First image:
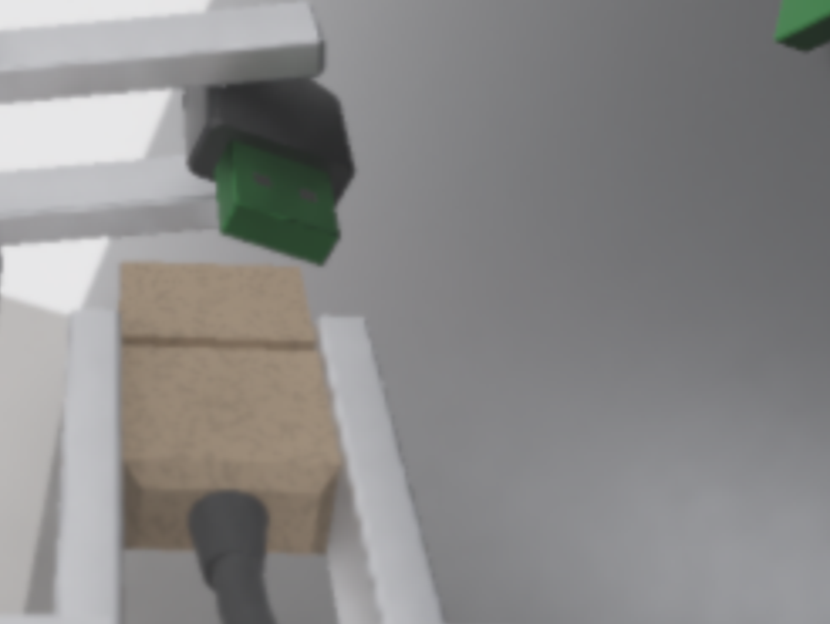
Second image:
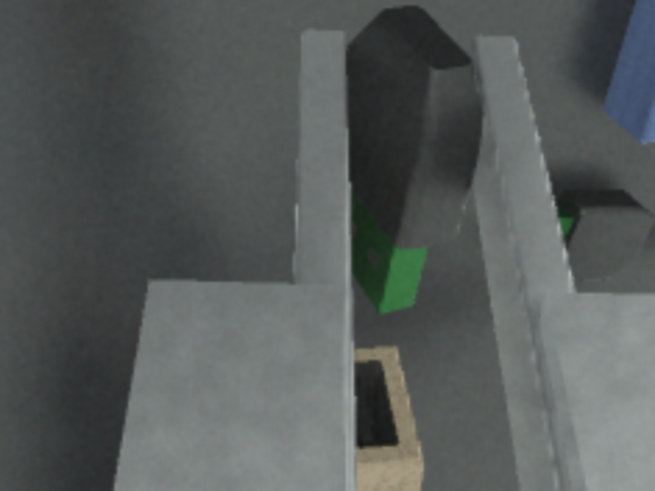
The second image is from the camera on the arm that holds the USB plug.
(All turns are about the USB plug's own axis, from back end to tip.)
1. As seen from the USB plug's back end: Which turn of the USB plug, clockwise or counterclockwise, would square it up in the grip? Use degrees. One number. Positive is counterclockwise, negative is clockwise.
-26.5
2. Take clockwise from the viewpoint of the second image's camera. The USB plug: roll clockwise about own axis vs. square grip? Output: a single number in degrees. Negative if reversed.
-26.5
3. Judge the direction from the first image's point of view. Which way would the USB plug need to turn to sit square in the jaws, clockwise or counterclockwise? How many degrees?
counterclockwise, 26.5°
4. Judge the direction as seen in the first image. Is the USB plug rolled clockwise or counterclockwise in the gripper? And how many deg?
clockwise, 26.5°
